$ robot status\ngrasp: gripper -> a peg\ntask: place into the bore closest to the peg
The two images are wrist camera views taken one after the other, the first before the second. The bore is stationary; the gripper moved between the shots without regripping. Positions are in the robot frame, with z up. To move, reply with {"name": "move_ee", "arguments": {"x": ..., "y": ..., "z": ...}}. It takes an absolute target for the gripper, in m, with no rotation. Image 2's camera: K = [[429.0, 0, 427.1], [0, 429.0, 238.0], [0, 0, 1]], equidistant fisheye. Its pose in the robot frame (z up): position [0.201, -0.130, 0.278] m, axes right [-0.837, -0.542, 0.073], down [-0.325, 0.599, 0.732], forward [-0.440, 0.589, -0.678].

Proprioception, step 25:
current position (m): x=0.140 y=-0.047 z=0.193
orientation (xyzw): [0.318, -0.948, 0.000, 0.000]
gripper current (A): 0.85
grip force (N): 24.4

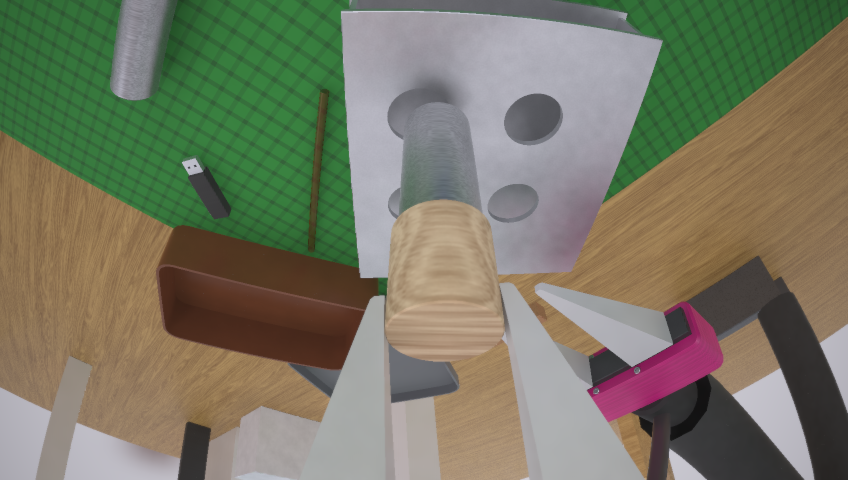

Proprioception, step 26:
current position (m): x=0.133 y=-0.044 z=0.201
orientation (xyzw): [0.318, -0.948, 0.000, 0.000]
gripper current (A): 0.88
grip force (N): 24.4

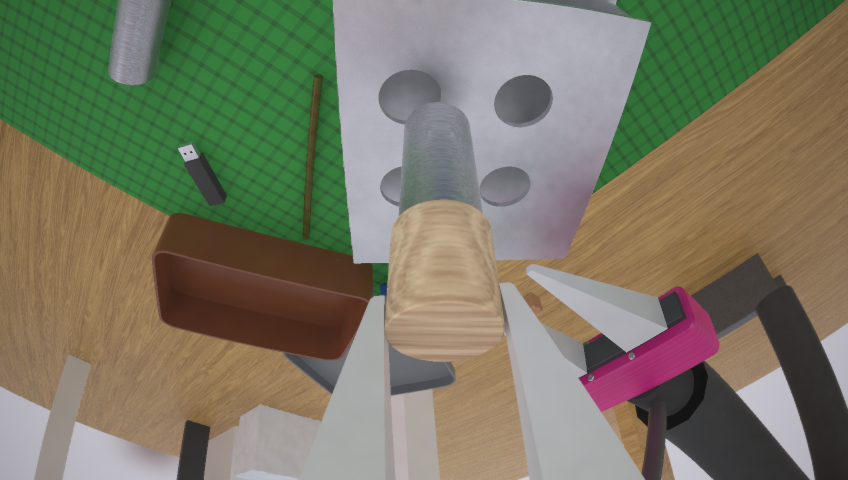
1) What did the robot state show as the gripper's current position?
x=0.133 y=-0.044 z=0.201
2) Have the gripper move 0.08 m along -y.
{"name": "move_ee", "arguments": {"x": 0.133, "y": -0.124, "z": 0.201}}
